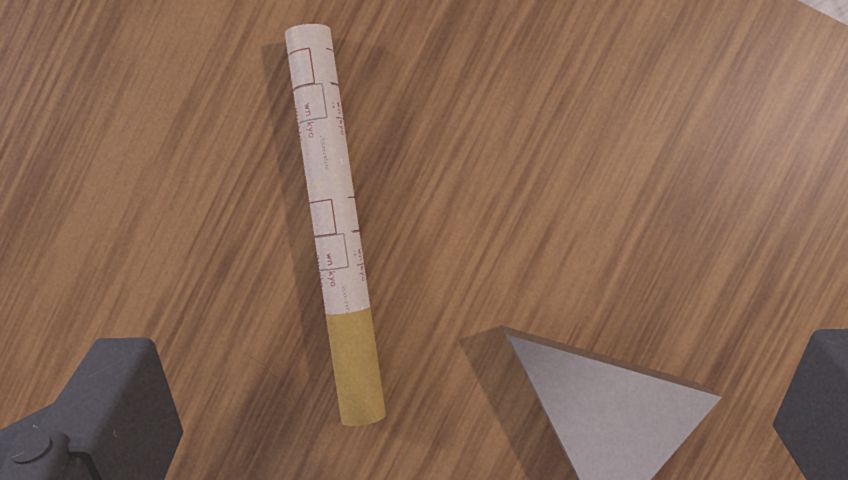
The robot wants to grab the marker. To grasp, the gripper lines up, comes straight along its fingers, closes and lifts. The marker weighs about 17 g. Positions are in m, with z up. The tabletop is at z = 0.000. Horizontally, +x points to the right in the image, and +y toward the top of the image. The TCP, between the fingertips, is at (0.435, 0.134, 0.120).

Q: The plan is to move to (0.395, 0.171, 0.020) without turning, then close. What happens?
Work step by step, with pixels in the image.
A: Open fingertips: (172, 194) and (494, 191)
Their height above the table: 0.020 m
Way in: clear.
The fingers overlap it by 0.001 m from their tips.
They meet a corner or a slope.
That's too steep for friction to hold.
Answer: It slips out as the fingers close.
